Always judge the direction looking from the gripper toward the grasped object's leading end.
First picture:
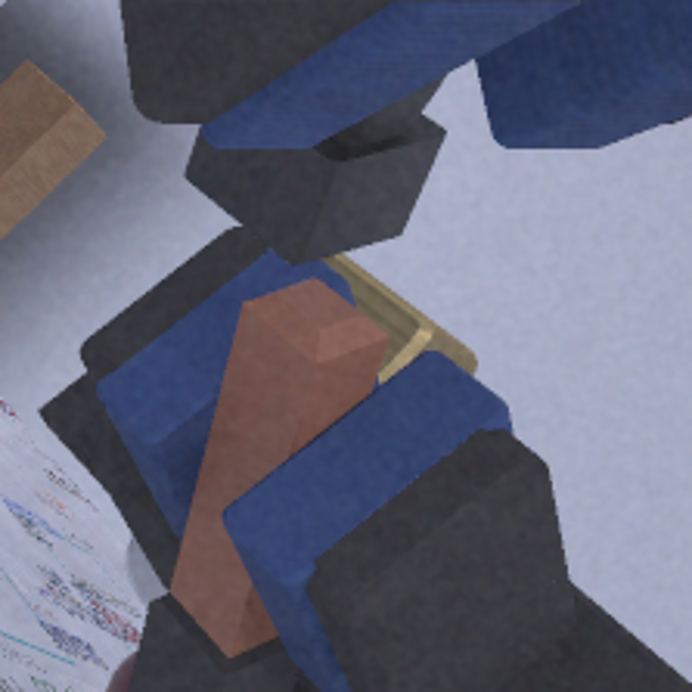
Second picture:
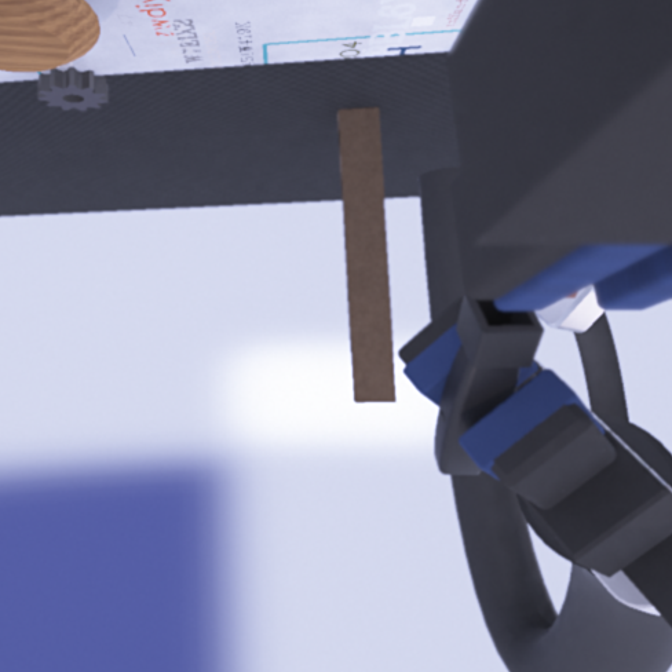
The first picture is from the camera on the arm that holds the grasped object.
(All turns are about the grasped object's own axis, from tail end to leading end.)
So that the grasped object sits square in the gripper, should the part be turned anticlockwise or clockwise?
clockwise
